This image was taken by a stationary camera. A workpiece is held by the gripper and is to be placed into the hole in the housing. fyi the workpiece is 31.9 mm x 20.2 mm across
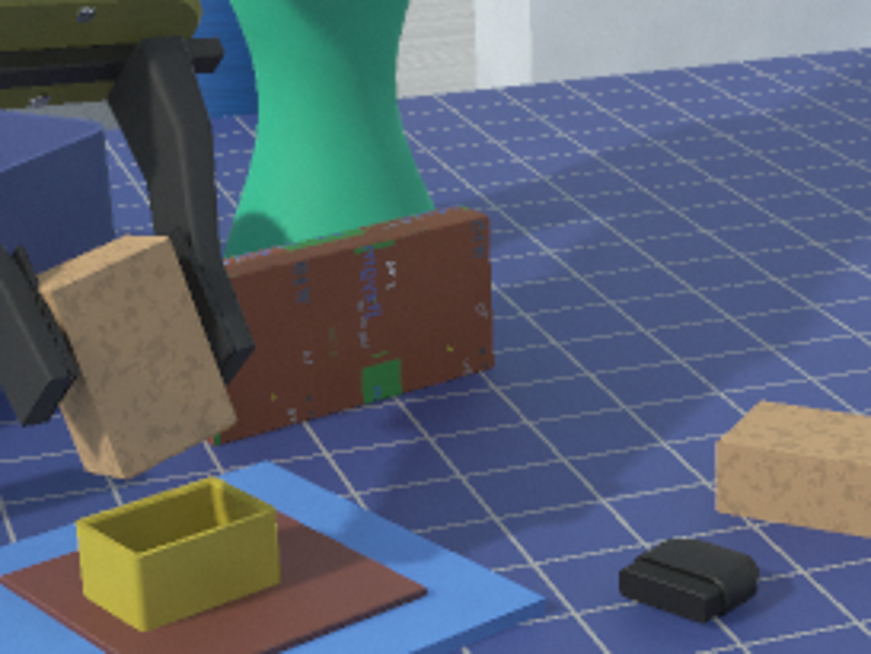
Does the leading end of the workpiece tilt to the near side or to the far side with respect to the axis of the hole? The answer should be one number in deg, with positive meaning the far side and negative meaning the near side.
-6

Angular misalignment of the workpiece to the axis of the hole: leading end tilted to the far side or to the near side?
near side

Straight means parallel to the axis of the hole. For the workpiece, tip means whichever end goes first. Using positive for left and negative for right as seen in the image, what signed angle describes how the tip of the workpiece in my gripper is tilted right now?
-15°

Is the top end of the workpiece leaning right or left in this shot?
Left.

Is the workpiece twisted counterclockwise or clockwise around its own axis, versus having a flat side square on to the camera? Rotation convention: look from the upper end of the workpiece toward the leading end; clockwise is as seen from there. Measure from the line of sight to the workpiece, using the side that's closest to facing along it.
counterclockwise
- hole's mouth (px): [176, 515]
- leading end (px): [162, 449]
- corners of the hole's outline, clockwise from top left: [86, 521], [210, 481], [264, 509], [138, 552]
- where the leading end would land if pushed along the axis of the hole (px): [169, 517]
